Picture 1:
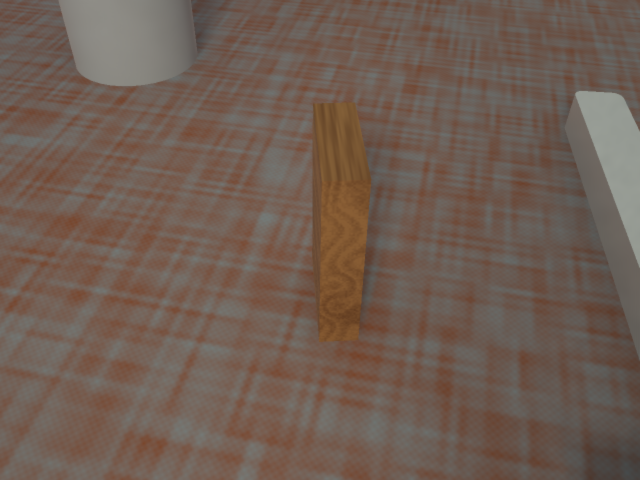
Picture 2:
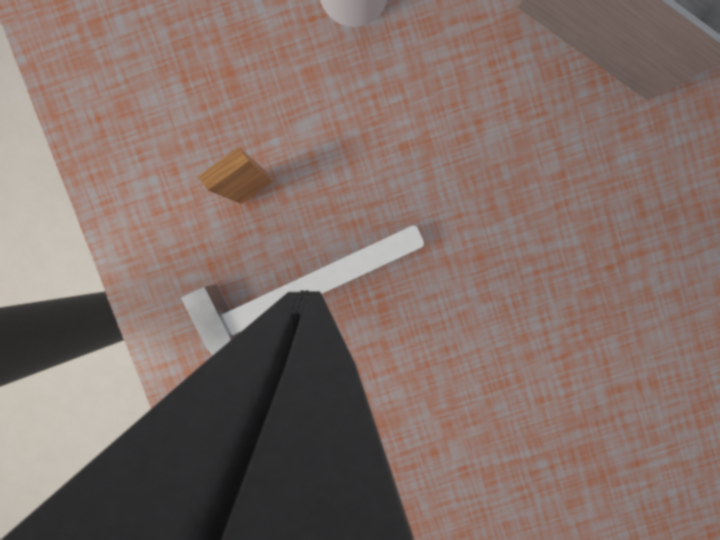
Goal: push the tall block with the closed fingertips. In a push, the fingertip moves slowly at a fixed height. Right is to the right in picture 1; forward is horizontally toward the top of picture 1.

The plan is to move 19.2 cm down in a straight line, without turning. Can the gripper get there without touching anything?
No.
